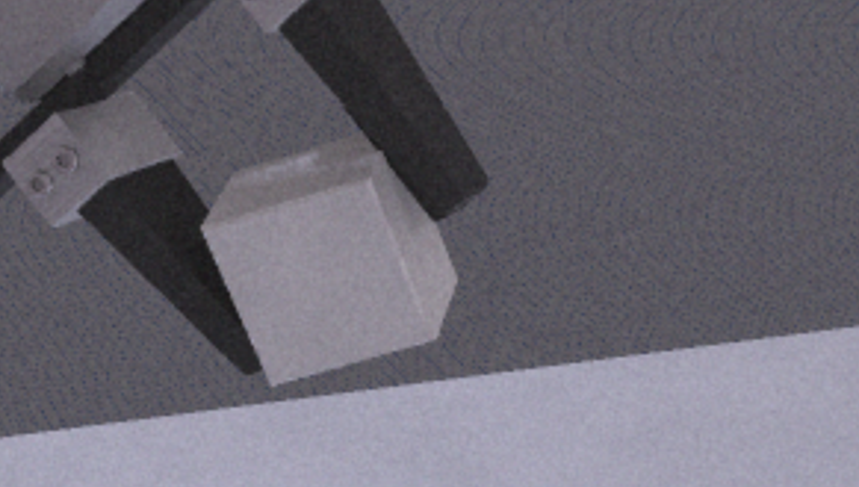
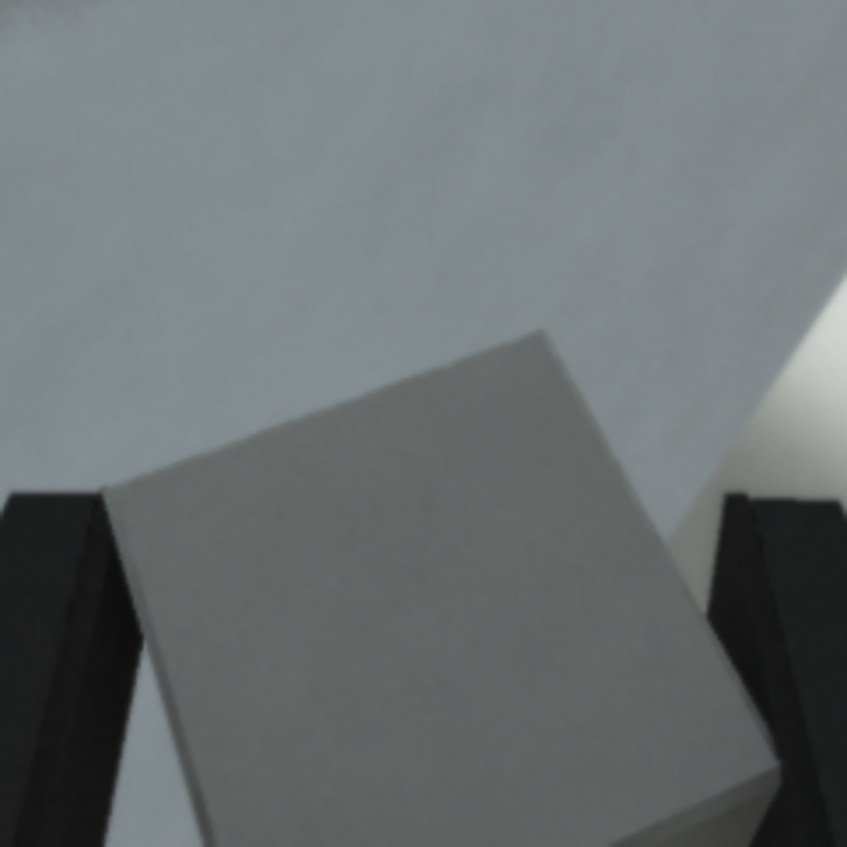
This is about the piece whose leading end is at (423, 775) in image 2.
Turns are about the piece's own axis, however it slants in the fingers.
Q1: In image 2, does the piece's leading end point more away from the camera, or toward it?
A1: Away

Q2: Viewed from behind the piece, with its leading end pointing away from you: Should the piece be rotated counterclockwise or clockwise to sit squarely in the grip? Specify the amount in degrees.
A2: Clockwise, 23 deg

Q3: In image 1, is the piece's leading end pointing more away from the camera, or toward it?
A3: Toward

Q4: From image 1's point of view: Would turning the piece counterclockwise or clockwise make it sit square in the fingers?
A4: Counterclockwise
